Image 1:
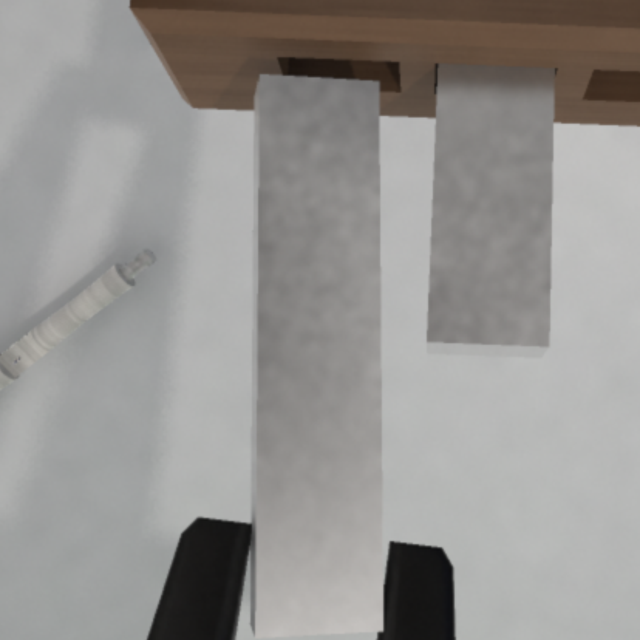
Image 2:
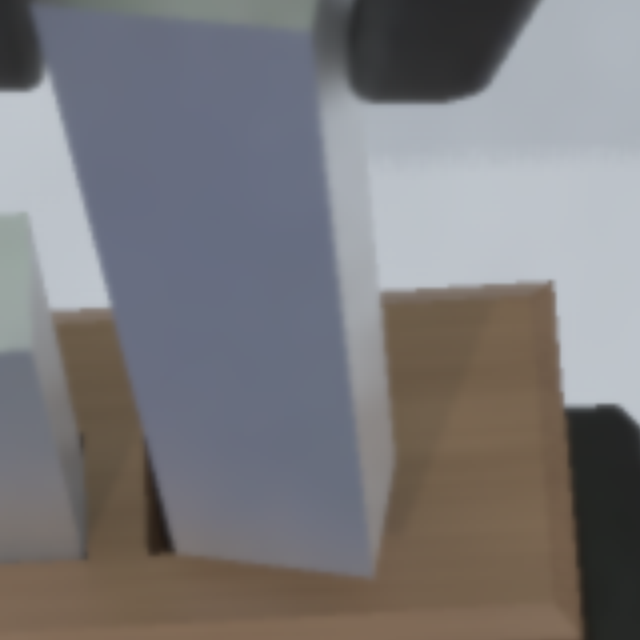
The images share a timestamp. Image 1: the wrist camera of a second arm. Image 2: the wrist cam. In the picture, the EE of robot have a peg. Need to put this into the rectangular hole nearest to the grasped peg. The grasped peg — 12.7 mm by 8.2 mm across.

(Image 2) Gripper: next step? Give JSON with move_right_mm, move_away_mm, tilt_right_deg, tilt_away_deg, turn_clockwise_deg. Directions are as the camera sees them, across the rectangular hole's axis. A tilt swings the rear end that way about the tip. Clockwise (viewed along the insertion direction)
{"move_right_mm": -2.4, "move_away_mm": 2.8, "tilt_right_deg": 3, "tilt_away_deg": -4, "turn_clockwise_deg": -13}
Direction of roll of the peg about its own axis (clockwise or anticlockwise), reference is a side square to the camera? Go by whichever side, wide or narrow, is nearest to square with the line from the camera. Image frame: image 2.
clockwise
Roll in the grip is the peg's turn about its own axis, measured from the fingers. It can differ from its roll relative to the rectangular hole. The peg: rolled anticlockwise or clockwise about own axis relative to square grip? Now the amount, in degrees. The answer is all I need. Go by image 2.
clockwise, 10°
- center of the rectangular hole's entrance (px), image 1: (341, 75)
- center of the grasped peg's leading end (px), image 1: (315, 89)
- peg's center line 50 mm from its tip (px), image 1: (315, 557)
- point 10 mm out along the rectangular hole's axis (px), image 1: (336, 160)
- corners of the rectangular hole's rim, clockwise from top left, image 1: (276, 56), (399, 61), (401, 92), (286, 87)
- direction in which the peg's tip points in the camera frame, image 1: [-0.01, -0.99, 0.13]
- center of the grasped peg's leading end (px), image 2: (285, 507)
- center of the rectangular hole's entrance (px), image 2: (246, 486)
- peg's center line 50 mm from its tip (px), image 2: (203, 34)
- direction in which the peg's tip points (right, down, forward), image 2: [0.11, 0.32, 0.94]
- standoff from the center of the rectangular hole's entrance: 3 mm
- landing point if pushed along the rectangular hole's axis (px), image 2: (286, 524)
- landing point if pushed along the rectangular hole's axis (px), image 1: (317, 64)
